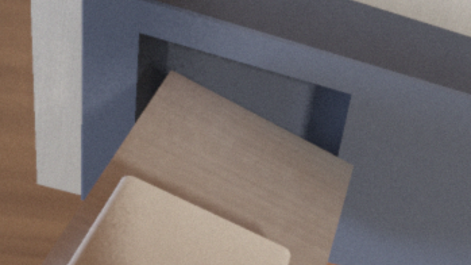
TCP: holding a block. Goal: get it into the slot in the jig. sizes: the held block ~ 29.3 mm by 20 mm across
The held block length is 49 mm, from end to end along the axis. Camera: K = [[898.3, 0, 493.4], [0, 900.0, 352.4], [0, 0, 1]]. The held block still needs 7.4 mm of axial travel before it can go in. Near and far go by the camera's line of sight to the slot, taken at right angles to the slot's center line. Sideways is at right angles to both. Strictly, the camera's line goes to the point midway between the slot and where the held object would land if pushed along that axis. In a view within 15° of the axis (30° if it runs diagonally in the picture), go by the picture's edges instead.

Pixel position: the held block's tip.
(242, 167)
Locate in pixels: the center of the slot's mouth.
(239, 129)
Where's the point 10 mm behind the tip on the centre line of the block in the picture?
(226, 202)
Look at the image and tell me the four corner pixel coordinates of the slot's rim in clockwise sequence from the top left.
(138, 32), (351, 94), (325, 212), (132, 162)
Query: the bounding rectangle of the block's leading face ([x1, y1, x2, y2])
[132, 68, 354, 252]
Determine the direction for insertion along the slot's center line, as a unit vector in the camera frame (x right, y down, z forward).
[0.02, -0.67, 0.74]
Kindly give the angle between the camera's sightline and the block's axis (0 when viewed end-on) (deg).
34°
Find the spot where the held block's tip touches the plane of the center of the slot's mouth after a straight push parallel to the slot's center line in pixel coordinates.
(252, 144)
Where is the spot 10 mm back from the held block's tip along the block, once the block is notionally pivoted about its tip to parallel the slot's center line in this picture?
(227, 203)
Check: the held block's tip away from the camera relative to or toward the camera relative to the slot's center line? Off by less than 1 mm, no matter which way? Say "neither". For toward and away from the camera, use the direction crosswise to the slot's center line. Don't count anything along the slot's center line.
away
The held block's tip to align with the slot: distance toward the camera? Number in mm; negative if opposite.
+1.5
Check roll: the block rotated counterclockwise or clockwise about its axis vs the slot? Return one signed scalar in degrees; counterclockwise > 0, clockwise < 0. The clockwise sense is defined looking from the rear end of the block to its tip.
-14
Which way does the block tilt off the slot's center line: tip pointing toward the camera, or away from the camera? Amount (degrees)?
0°
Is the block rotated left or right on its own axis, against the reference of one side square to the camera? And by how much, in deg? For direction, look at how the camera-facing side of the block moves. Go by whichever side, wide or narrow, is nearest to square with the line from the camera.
right, 1°
